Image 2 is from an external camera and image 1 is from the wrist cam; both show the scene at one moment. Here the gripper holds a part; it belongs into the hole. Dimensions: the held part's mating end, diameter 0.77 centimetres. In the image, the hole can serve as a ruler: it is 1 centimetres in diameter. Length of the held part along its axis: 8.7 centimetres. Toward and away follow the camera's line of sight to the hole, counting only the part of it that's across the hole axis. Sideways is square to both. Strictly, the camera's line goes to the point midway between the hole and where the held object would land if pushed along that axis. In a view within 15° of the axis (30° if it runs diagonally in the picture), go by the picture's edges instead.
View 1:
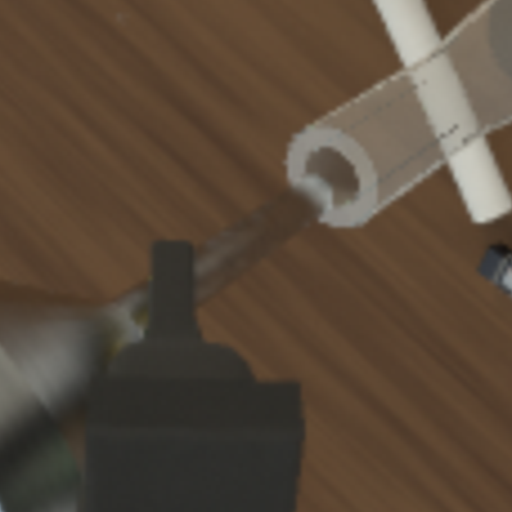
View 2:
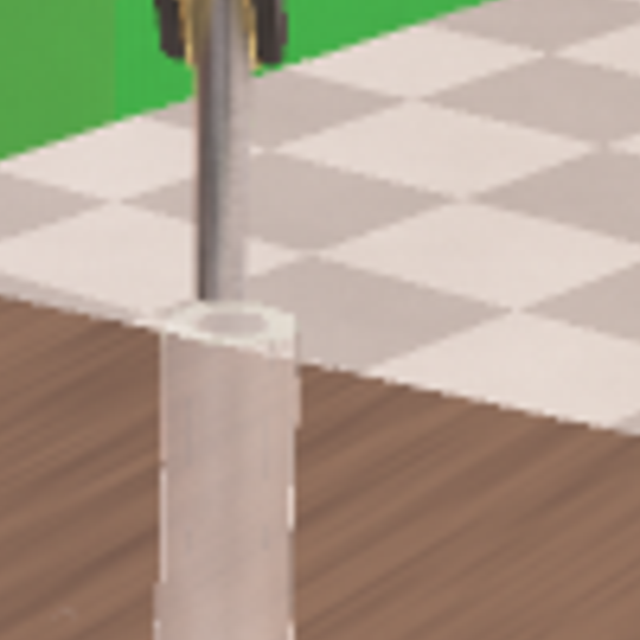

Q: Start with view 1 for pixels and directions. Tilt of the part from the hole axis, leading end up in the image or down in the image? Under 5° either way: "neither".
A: neither
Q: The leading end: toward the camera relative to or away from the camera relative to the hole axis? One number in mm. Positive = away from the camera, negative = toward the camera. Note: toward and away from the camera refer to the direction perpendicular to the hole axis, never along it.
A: 1.3
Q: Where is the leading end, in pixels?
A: (316,193)
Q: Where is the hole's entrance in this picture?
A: (331,177)
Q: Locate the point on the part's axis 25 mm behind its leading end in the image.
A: (214,264)
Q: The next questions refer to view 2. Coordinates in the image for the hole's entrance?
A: (231,323)
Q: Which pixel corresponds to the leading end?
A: (220,296)
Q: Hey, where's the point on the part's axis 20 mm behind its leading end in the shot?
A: (222,145)
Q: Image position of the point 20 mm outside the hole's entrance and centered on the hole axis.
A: (235,171)
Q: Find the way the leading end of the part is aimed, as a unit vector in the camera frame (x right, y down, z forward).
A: [0.01, 0.95, 0.32]
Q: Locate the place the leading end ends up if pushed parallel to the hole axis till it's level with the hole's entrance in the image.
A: (220,322)
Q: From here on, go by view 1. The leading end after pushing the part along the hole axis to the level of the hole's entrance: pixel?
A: (328,185)
